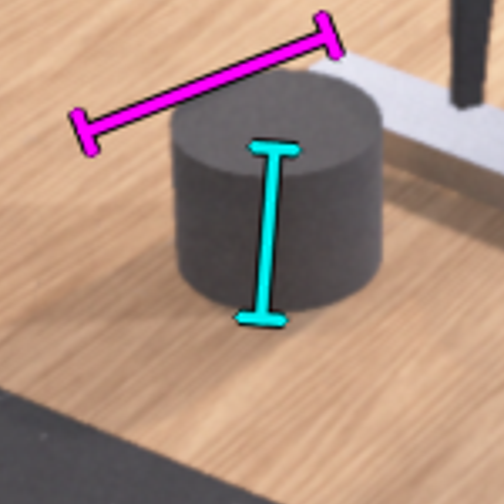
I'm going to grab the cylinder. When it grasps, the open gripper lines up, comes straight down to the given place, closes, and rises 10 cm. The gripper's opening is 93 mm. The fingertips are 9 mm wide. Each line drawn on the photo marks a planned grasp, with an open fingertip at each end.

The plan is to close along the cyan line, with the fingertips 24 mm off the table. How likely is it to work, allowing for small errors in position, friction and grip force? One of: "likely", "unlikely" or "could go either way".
unlikely
